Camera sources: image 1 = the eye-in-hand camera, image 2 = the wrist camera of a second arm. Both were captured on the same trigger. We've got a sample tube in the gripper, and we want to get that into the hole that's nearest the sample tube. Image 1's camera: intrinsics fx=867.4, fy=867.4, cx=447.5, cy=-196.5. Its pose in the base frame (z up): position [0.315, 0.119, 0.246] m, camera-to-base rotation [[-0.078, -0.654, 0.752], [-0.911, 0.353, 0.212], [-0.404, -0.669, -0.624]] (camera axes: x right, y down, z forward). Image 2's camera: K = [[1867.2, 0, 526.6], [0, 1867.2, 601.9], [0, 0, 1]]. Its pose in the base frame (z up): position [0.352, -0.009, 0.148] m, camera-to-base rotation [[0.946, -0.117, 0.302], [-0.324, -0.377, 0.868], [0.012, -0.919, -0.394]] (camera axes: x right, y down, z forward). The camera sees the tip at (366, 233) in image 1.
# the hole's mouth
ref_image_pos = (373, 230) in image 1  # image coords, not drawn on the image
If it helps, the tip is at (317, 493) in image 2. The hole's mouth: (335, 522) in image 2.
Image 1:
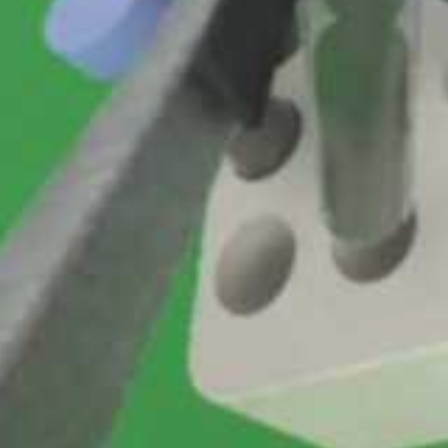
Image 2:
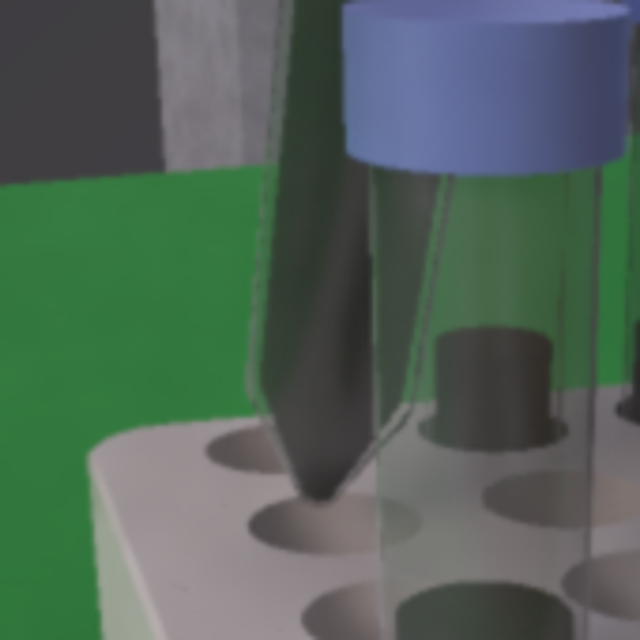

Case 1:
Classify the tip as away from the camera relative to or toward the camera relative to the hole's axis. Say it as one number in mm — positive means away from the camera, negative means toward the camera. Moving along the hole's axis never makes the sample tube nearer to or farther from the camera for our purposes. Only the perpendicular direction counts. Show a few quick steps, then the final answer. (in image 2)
Image 2: tip at (317, 493), hole at (335, 522)
Image 1: tip at (366, 233), hole at (373, 230)
Let g be the gap along the axis, d the offset away from image 2's camera, and s the offset to the right in image 2
s ≈ -2.2 mm
In image 2 it looks 3.7 mm out along the axis: 0.94 g + 0.35 d = 3.7
In image 1 it looks 1.4 mm across the axis (down is positive): 0.51 d - 0.86 s = 1.4
Solving: g = 4.3 mm, d = -1.0 mm
Final answer: -1.0
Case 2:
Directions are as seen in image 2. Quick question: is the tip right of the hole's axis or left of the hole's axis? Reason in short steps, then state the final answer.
Tip at (317, 493), hole at (335, 522)
Gap along the axis ≈ 4.3 mm
Pushed straight in, it lands at (318, 525)
Its miss has a component of 17.1 px left
Scale that way ≈ 7.81 px/mm
Offset = 17.1 / 7.81 = 2.2 mm
Final answer: left
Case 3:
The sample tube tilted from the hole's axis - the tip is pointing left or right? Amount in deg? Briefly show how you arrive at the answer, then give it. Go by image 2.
Tip at (317, 493)
30 mm back along its center line: (341, 313)
If it were straight, that would be at (309, 260)
The difference has a component of 29.4 px right
At about 8.48 px/mm, that's 29.4 / 8.48 = 3.5 mm
Its rear end leans asin(3.5 / 30) = 7° that way, so its tip points left
Final answer: left, 7°
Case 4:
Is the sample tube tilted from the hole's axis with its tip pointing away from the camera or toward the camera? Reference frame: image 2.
away
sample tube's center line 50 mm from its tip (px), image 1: (363, 114)
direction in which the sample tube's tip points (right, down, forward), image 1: [-0.05, 0.77, 0.64]
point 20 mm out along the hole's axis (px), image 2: (331, 372)
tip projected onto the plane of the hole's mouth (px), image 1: (374, 240)
